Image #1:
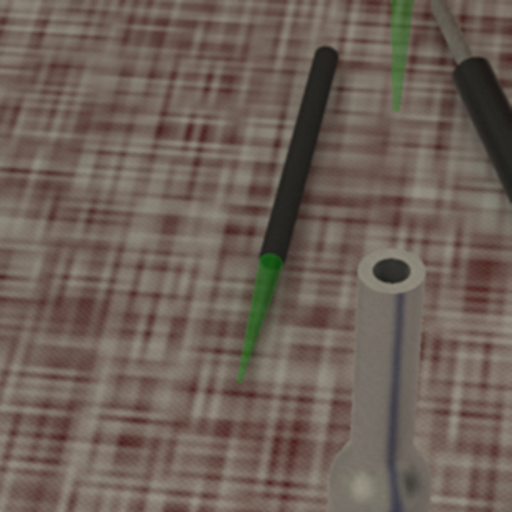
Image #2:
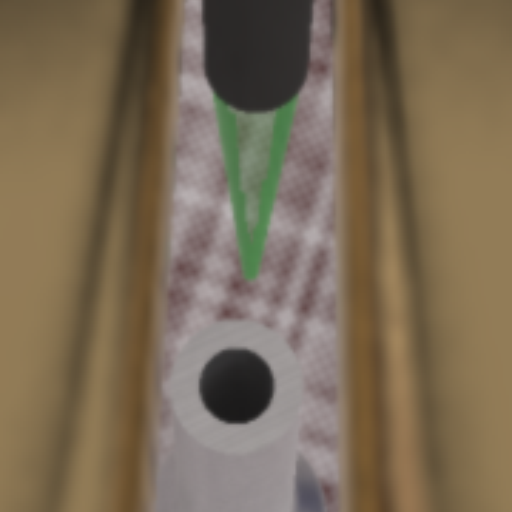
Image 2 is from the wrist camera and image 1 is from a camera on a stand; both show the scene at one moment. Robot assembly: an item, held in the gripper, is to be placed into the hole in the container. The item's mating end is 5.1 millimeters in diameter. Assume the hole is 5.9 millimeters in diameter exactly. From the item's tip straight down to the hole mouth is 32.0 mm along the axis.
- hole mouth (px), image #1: (391, 270)
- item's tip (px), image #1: (396, 109)
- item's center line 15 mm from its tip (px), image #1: (400, 23)
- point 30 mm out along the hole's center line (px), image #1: (400, 115)
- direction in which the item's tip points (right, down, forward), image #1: [0.07, 0.68, 0.73]
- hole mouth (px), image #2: (236, 385)
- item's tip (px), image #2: (250, 273)
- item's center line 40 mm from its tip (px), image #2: (256, 45)
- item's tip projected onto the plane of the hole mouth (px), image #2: (247, 397)
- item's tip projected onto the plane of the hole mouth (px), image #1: (387, 275)

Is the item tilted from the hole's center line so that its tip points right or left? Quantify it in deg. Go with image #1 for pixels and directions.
0°

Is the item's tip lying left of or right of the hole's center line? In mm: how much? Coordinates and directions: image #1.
left, 1 mm

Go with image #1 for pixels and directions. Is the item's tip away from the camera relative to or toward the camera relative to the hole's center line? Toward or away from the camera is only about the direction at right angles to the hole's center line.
toward

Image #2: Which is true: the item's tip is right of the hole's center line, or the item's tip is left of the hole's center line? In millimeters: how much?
right, 1 mm
